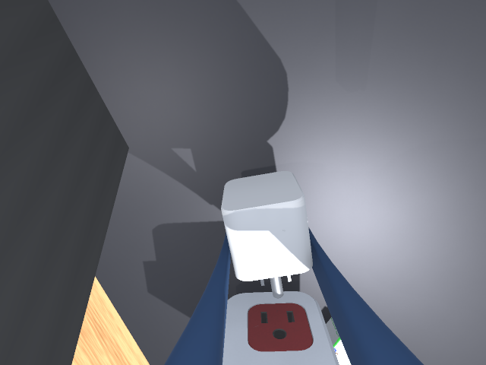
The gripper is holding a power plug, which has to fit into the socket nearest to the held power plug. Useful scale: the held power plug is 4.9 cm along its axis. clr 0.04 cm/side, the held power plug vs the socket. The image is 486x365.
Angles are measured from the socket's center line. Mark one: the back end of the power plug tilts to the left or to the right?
left
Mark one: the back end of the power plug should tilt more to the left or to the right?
right
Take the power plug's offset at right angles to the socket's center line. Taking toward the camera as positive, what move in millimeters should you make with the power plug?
3.7 mm
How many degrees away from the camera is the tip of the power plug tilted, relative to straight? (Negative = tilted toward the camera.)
4°
